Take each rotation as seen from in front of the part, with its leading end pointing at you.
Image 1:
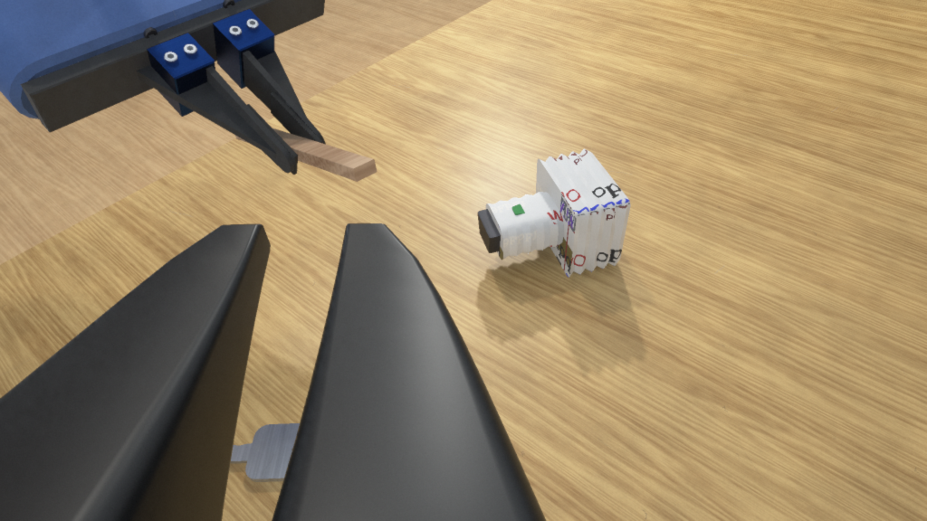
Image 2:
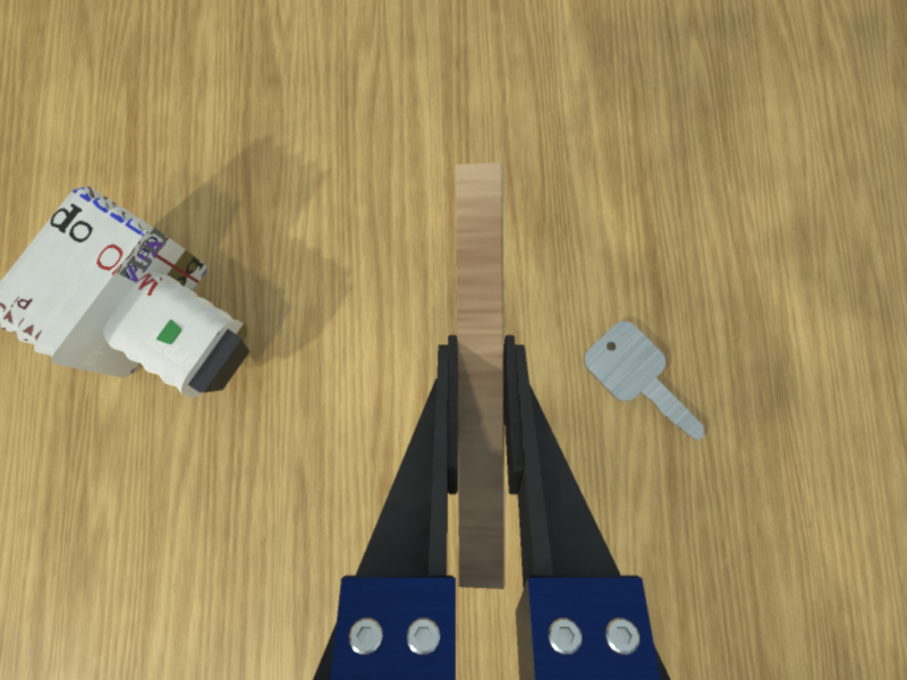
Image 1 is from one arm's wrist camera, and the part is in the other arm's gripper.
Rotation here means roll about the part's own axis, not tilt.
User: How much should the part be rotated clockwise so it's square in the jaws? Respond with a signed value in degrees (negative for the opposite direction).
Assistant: -7
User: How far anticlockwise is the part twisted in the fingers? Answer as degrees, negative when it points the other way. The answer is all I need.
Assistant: -7
